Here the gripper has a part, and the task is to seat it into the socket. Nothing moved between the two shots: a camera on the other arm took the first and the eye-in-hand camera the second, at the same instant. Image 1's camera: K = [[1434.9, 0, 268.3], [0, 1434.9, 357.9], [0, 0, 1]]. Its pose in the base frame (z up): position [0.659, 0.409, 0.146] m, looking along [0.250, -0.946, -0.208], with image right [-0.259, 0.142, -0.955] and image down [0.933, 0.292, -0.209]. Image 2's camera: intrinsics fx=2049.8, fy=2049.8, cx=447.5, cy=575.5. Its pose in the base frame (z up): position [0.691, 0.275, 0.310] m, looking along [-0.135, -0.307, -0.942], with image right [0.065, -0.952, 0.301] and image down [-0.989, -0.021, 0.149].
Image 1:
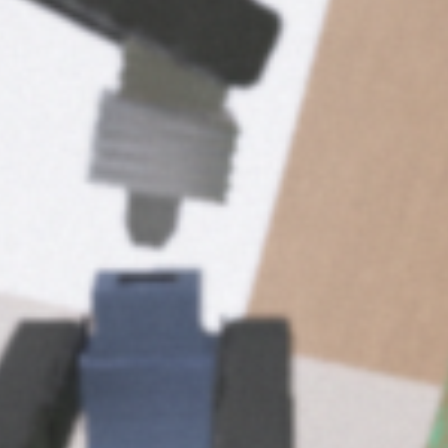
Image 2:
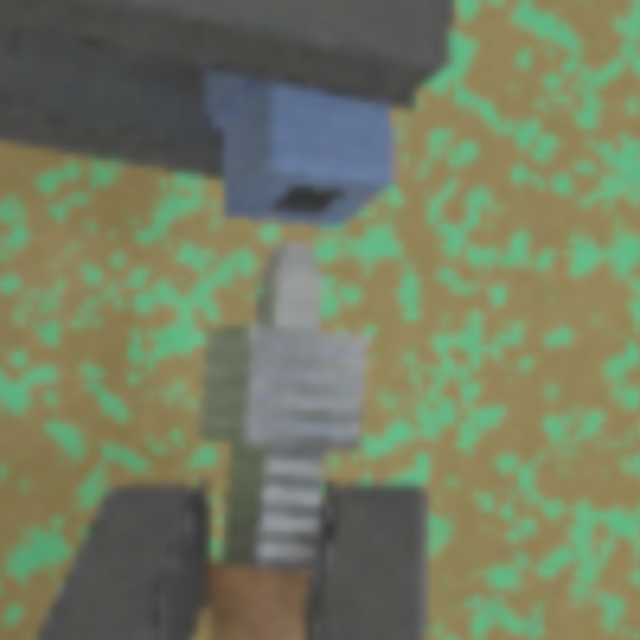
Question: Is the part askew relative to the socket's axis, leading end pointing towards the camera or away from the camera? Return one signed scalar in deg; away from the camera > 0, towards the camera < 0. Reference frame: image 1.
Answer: 2
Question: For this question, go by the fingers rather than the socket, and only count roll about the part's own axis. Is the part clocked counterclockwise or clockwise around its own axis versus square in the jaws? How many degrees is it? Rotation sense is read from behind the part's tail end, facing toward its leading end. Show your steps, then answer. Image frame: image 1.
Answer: Across its leading end, its midline runs from (130, 244) to (161, 249)
Square in the fingers, that would run from (131, 245) to (160, 247)
So it's rolled about 20° clockwise
So: clockwise, 20°
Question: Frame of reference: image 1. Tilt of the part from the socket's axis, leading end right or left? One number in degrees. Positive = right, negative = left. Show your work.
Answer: Leading end at (145, 246)
20 mm back along its center line: (172, 89)
If it were straight, that would be at (139, 85)
The difference has a component of 33.0 px right
At about 8.25 px/mm, that's 33.0 / 8.25 = 4.0 mm
Its tail end leans asin(4.0 / 20) = 12° that way, so its leading end points left
So: -12
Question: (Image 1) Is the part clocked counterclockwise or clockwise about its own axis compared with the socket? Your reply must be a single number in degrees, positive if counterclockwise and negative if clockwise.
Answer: 3
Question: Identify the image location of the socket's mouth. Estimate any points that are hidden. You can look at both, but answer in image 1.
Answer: (148, 278)
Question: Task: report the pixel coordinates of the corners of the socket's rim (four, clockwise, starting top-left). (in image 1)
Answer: (119, 274), (177, 273), (177, 281), (117, 283)
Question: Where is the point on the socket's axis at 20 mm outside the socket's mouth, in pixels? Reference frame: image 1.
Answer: (141, 120)
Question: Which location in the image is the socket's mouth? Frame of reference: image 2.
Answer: (306, 200)
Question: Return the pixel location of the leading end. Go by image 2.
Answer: (293, 245)
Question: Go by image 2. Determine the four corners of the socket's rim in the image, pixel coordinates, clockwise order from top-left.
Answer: (269, 209), (296, 185), (345, 191), (316, 215)
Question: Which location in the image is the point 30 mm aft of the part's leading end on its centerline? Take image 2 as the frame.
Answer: (265, 574)
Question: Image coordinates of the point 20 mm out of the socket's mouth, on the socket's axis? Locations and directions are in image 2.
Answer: (309, 415)
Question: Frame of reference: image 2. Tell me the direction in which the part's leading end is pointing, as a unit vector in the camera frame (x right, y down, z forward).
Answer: [0.09, -0.99, -0.04]
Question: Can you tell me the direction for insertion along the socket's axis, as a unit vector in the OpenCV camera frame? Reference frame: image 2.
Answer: [-0.02, -0.99, 0.13]
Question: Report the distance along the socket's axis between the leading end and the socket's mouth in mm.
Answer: 4.4 mm
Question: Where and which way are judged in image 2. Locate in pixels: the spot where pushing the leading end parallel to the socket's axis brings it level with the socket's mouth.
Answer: (292, 199)
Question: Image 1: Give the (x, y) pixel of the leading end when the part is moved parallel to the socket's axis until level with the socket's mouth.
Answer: (147, 280)
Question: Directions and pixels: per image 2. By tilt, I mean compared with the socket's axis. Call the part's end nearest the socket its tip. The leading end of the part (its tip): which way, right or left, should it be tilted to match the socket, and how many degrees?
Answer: Left, 6°
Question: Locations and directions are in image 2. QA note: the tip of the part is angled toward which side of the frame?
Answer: Right
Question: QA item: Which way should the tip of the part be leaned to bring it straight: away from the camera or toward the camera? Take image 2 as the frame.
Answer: The tip should be leaned 10° away from the camera.
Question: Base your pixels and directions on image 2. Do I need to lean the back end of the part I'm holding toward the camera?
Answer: Yes.
